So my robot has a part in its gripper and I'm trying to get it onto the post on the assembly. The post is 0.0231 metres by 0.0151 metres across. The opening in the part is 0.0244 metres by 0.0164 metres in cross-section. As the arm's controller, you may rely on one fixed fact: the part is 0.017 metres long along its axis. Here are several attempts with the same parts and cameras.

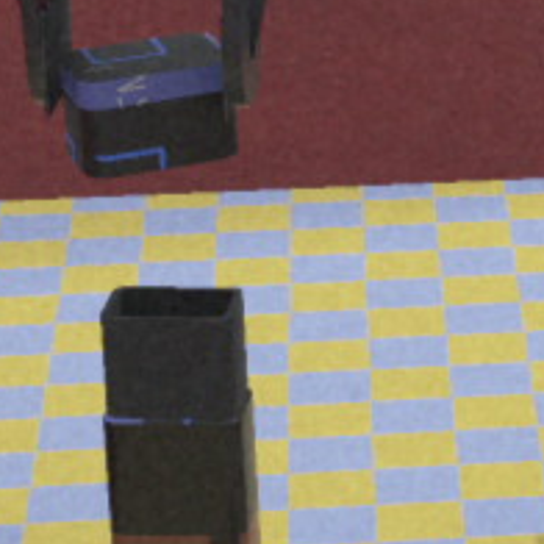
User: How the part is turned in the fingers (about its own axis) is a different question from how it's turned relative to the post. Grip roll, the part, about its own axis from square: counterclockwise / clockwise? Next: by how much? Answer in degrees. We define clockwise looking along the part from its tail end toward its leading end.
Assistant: counterclockwise, 25 degrees
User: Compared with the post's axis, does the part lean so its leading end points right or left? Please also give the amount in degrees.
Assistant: right, 1 degree
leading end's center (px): (153, 152)

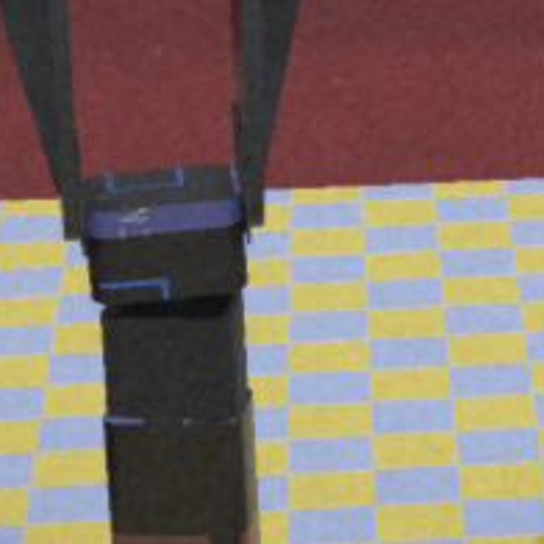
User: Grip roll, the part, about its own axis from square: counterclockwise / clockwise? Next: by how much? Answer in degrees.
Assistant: clockwise, 1 degree
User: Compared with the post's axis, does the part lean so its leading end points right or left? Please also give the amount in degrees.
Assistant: right, 2 degrees
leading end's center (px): (168, 280)

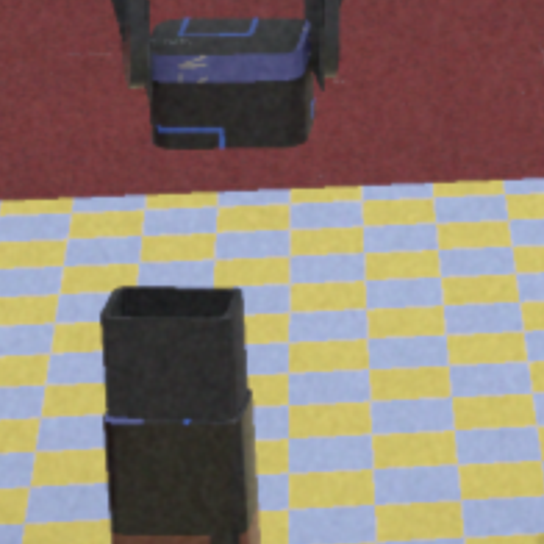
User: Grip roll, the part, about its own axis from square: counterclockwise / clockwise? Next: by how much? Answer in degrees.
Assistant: clockwise, 14 degrees
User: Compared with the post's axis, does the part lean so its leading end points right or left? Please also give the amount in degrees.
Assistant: right, 1 degree
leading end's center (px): (234, 129)

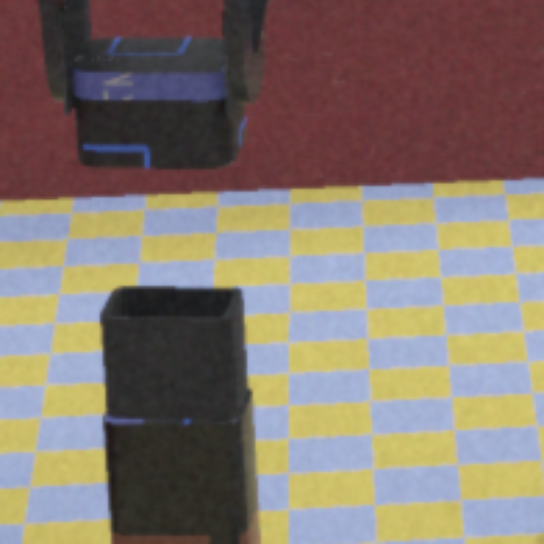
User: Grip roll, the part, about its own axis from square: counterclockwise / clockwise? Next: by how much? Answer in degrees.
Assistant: 0 degrees
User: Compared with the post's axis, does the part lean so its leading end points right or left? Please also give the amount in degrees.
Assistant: 0 degrees
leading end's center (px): (162, 150)

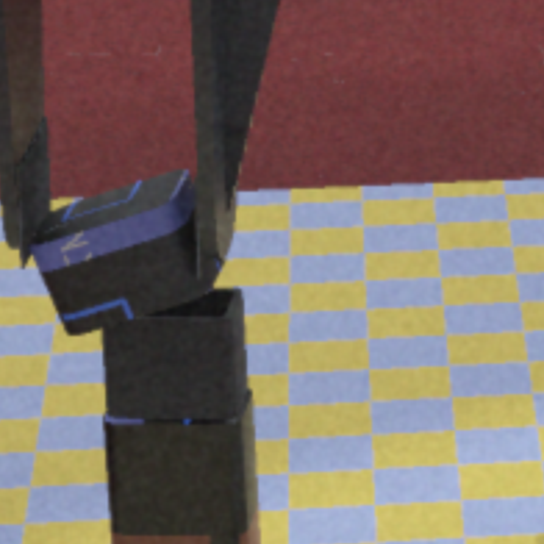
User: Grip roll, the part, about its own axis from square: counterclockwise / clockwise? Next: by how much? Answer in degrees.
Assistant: 0 degrees
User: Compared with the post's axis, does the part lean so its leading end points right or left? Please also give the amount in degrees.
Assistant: right, 18 degrees
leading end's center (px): (147, 297)

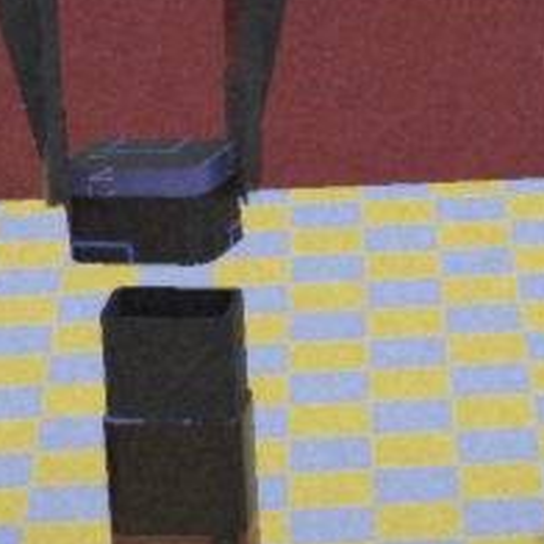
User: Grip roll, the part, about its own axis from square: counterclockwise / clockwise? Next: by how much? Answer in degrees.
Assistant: clockwise, 30 degrees
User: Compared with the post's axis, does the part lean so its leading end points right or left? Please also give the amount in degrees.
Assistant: right, 3 degrees
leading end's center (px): (158, 249)

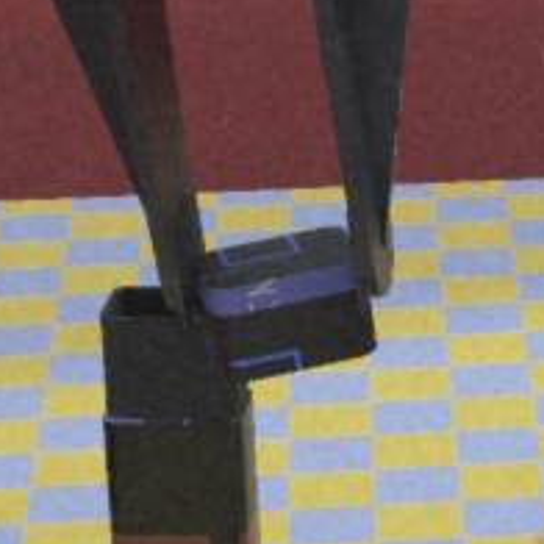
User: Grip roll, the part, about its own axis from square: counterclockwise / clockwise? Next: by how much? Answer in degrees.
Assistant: counterclockwise, 21 degrees
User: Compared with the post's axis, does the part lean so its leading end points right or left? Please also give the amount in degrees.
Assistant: right, 6 degrees
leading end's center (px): (292, 351)

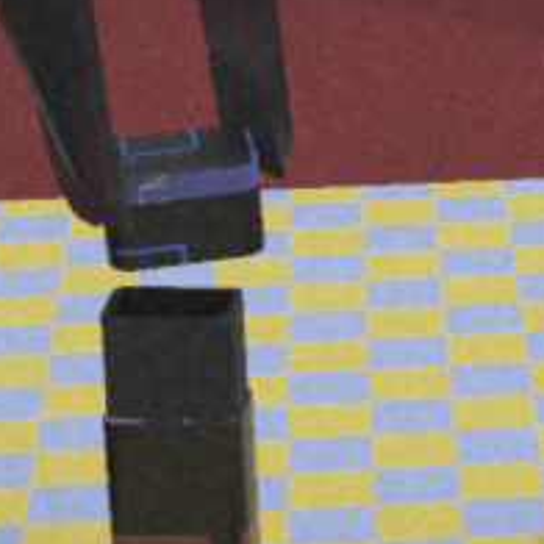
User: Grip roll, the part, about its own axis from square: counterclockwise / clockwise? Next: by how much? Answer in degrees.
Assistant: clockwise, 23 degrees
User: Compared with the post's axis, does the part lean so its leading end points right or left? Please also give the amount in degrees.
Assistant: right, 3 degrees
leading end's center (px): (185, 243)
